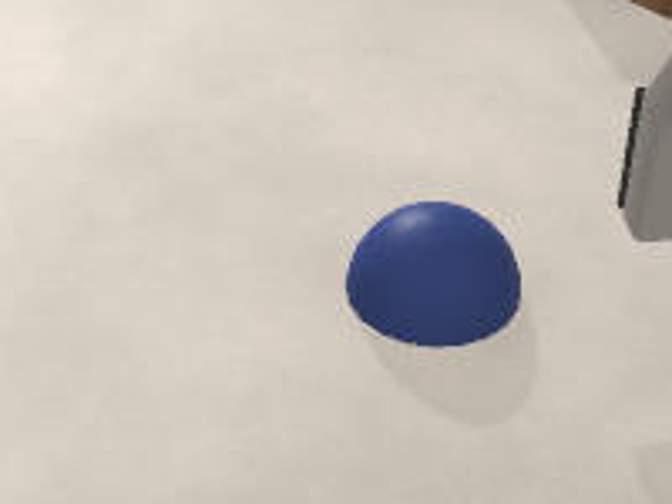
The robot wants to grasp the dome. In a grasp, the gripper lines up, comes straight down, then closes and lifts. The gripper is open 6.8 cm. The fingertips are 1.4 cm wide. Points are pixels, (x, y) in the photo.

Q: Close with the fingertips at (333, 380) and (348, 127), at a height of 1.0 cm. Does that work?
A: No
